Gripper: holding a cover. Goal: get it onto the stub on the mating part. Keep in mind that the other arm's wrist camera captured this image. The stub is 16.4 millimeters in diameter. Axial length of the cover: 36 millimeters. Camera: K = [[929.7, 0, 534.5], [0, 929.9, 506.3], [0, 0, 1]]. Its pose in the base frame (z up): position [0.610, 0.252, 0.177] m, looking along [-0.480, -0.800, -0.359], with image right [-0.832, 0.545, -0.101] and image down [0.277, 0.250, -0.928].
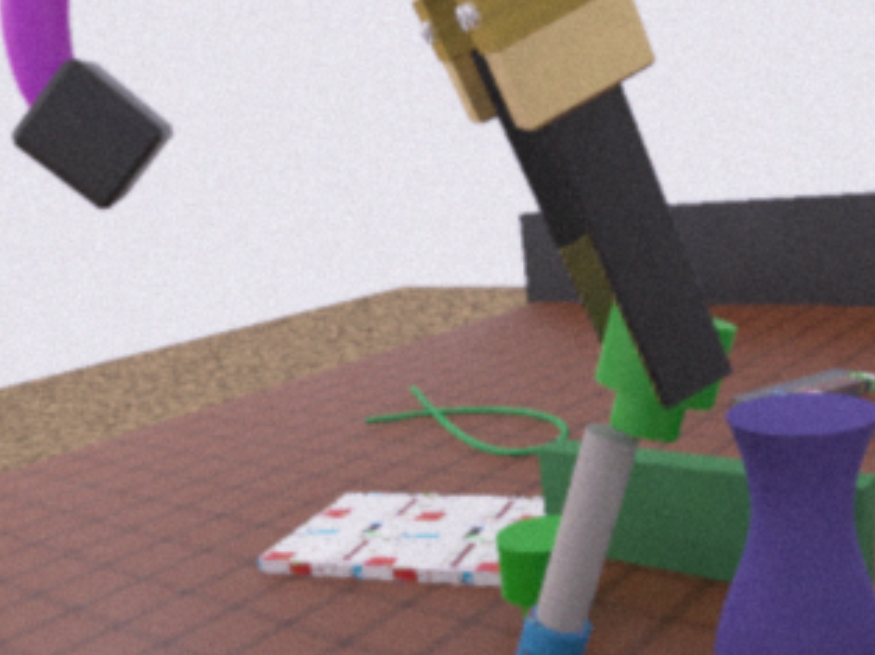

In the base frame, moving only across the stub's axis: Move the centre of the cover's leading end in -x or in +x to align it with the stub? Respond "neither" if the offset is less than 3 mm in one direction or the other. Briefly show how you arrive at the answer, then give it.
Move right ≈ -8.6 mm, along [-0.68, 0.65, -0.33]
Move away from the camera ≈ -4.9 mm, along [-0.68, -0.73, -0.03]
x: -8.6 × -0.68 + -4.9 × -0.68 = 9.2 mm
Answer: +x
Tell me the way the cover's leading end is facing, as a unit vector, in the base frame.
[0.28, -0.14, -0.95]
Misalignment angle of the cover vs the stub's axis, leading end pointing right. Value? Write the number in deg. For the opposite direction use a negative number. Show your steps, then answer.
Leading end at (643, 431)
10 mm back along its center line: (652, 399)
If it were straight, that would be at (652, 400)
The difference has a component of 0.8 px left
At about 3.35 px/mm, that's 0.8 / 3.35 = 0.2 mm
Its tail end leans asin(0.2 / 10) = 1° that way, so its leading end points right
Answer: +1
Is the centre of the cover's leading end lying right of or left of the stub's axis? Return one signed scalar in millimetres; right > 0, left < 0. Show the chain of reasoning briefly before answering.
Leading end at (643, 431), stub at (613, 433)
Gap along the axis ≈ 2.0 mm
Pushed straight on, it lands at (641, 437)
Its miss has a component of 28.4 px right
Scale that way ≈ 3.32 px/mm
Offset = 28.4 / 3.32 = 8.6 mm
Answer: +8.6
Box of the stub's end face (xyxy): [586, 423, 639, 444]
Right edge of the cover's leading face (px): (677, 440)
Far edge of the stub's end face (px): (615, 426)
